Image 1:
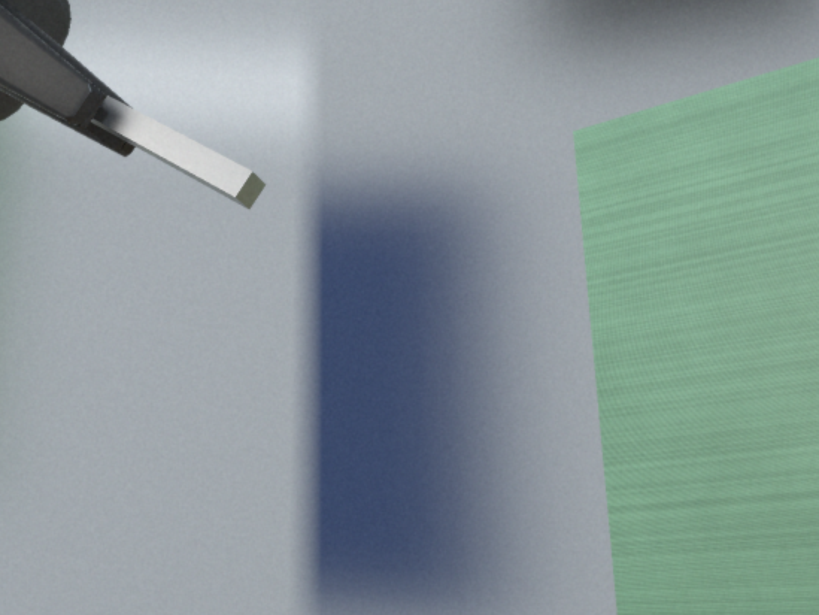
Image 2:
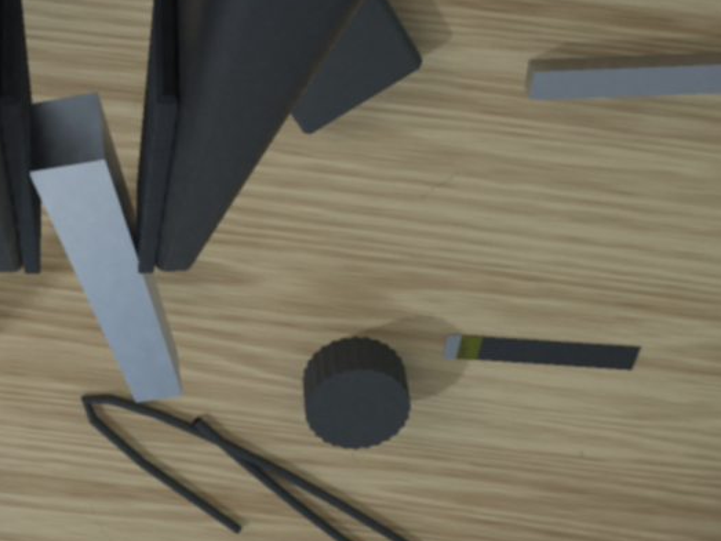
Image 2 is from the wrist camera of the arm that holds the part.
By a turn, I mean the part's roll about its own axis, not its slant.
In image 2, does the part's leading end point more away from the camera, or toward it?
away
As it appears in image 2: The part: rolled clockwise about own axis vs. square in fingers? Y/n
no
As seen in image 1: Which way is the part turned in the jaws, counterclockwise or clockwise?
clockwise
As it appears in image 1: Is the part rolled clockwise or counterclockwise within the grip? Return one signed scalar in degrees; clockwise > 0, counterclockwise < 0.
+5
